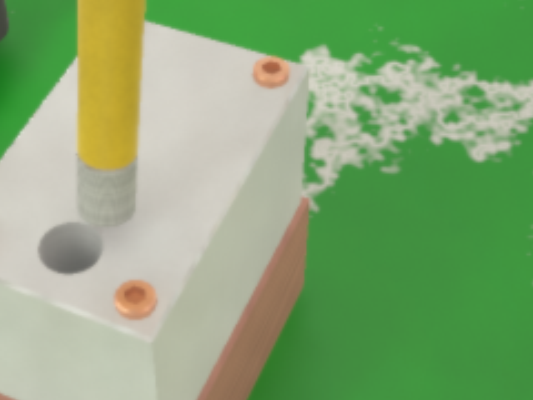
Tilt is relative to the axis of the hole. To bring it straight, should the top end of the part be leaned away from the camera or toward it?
Lean it 6 degrees toward the camera.
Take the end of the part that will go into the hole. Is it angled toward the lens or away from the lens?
Toward the lens
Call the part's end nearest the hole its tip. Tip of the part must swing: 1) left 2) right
2
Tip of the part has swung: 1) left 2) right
1
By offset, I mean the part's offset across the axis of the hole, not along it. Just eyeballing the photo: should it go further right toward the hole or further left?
It should go further left.
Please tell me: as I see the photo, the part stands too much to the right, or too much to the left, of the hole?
Too much to the right
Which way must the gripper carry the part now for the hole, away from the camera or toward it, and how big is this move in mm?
Toward the camera, 3 mm.
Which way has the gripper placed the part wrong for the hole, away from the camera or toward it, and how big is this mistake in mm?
Away from the camera, 3 mm.
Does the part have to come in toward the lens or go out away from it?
in
